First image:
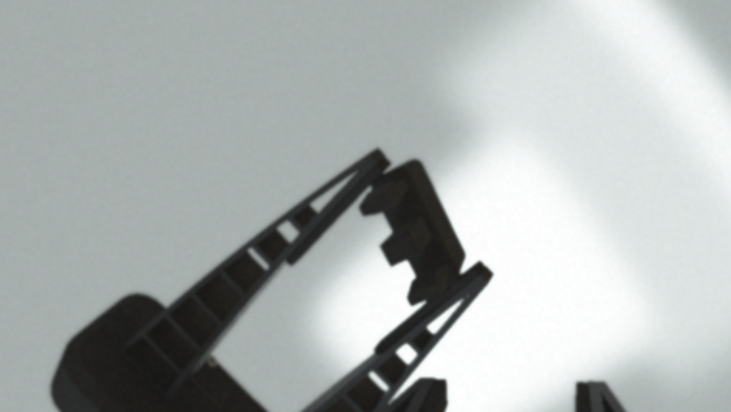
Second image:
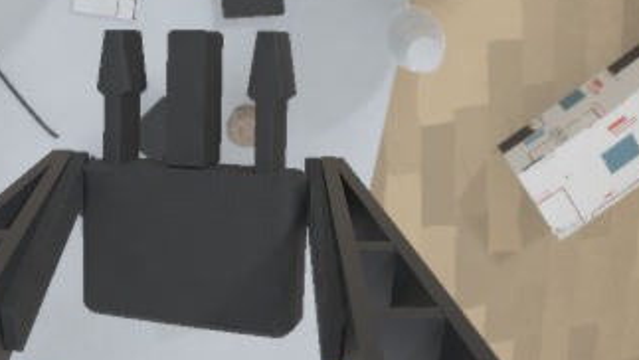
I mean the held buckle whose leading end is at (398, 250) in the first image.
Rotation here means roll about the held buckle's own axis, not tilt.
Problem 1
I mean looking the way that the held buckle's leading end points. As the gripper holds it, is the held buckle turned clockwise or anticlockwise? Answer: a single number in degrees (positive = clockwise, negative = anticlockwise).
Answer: -17
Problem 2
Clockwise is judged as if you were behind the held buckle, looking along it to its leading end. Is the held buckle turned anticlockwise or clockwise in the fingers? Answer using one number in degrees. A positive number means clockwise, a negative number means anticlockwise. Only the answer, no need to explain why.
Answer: -17
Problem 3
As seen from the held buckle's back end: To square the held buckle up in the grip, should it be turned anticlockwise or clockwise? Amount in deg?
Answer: Clockwise, 17°
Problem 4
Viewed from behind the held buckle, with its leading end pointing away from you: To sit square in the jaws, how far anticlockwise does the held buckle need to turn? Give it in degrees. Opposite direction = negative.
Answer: -17
